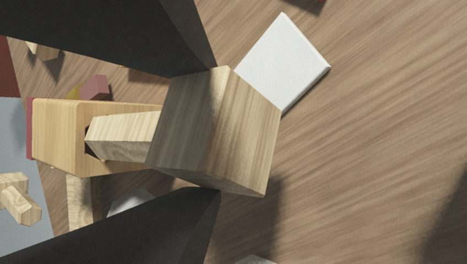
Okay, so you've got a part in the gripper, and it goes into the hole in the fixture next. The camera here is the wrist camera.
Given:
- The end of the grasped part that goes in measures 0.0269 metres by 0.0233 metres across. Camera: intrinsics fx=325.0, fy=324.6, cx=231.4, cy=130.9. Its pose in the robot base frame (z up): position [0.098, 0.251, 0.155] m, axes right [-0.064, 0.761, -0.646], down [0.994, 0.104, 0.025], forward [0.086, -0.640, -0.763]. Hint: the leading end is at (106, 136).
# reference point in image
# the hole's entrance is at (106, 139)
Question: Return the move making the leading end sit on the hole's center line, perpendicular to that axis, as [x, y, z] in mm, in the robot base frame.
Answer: [2.5, 0.0, -1.8]

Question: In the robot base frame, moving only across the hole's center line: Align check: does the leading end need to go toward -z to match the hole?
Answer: yes

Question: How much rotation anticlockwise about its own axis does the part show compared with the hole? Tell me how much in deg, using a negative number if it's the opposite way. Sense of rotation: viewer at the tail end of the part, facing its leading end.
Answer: -23
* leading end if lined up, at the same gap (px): (109, 140)

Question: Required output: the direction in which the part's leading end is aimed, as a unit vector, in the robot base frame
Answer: [0.11, -0.99, 0.00]
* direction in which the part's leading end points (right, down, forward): [-0.76, 0.01, 0.65]
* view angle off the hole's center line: 30°

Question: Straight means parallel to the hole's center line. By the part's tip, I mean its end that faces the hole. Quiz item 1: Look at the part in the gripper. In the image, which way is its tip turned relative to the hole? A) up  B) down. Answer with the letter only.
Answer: B

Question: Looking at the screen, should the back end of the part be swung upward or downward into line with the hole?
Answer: downward
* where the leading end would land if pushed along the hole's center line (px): (103, 135)
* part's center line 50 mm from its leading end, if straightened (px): (161, 148)
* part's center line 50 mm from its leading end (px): (161, 136)
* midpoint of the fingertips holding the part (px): (201, 134)
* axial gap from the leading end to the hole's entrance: 3 mm

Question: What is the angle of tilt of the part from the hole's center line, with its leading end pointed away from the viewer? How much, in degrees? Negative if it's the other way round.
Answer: 2
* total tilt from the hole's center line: 7°
